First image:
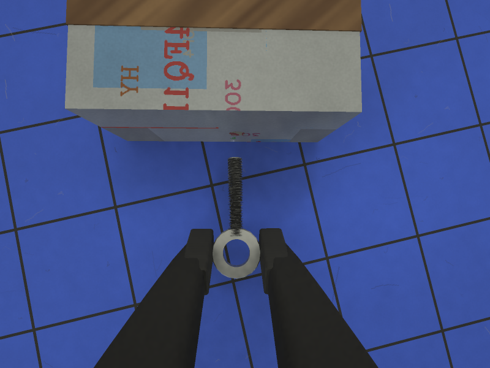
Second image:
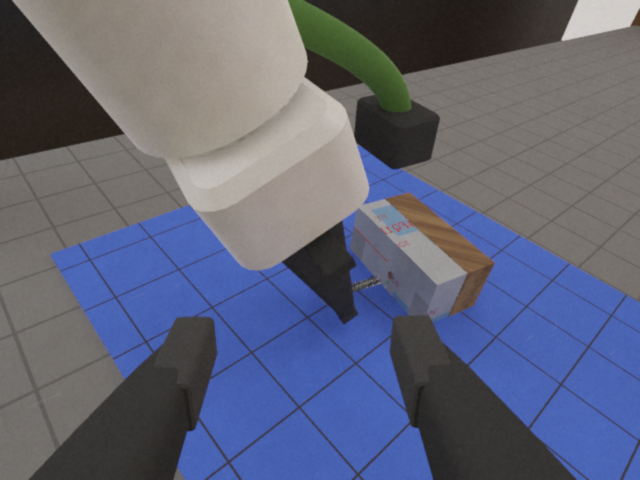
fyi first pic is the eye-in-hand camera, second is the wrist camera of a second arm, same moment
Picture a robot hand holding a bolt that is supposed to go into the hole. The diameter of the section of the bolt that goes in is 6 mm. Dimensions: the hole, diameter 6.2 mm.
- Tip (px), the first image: (234, 158)
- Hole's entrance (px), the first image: (237, 133)
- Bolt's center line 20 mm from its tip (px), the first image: (235, 209)
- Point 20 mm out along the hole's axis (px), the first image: (236, 184)
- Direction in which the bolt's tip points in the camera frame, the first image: [-0.02, -0.99, 0.12]
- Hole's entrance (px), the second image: (390, 275)
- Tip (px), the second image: (378, 280)
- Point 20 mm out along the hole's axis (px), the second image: (366, 284)
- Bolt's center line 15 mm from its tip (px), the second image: (360, 285)
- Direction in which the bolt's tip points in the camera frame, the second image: [0.85, -0.20, 0.49]
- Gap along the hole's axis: 10 mm
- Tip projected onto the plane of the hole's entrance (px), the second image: (389, 275)
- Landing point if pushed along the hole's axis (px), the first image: (234, 134)
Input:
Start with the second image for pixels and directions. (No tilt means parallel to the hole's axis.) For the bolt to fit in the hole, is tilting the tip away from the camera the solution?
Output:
No
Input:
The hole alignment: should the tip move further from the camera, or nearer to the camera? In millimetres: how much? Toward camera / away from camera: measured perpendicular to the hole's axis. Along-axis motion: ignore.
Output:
Nearer, 1 mm
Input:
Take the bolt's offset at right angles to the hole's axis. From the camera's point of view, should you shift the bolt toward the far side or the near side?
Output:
The near side
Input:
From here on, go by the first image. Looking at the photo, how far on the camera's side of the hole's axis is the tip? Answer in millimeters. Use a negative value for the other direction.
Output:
-1
